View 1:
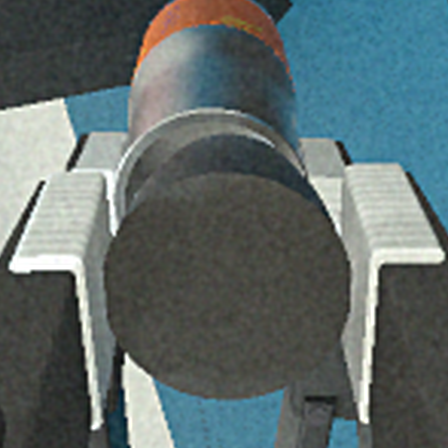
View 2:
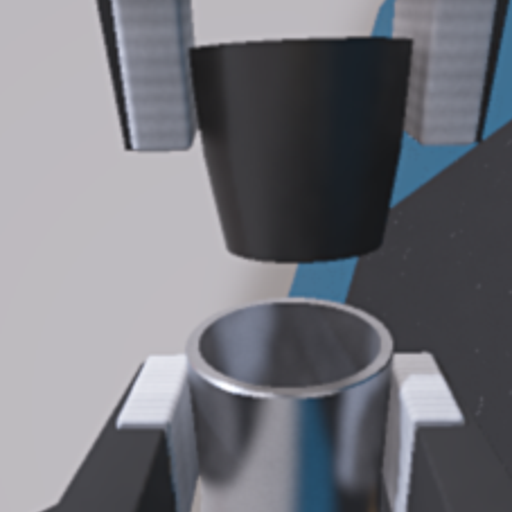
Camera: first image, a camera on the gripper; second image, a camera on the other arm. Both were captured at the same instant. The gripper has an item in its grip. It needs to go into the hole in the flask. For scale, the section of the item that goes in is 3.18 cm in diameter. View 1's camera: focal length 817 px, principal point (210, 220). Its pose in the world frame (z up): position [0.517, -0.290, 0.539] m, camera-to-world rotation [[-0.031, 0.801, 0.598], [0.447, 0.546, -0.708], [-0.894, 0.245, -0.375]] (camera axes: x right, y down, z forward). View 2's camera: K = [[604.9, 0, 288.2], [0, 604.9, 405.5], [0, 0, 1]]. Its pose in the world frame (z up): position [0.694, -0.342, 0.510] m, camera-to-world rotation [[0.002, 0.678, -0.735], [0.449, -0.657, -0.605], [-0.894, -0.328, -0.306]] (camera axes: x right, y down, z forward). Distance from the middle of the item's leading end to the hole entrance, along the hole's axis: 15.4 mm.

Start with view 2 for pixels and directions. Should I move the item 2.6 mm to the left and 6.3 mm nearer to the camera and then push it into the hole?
Not yet. Swing the item's tail end 6 deg nearer to the camera, pivoting on its leading end. Then make that move, and push it straight in.
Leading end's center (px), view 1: (228, 212)
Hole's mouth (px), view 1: (211, 203)
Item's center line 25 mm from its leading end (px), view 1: (226, 278)
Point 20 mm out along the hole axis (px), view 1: (211, 258)
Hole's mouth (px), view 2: (289, 339)
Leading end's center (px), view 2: (304, 243)
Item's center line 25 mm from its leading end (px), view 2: (300, 79)
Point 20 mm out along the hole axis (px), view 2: (288, 228)
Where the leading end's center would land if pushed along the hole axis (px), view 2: (303, 323)
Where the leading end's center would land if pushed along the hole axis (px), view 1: (227, 173)
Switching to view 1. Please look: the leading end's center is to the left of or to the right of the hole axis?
Right
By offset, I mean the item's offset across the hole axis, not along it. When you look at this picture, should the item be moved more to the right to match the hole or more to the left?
left
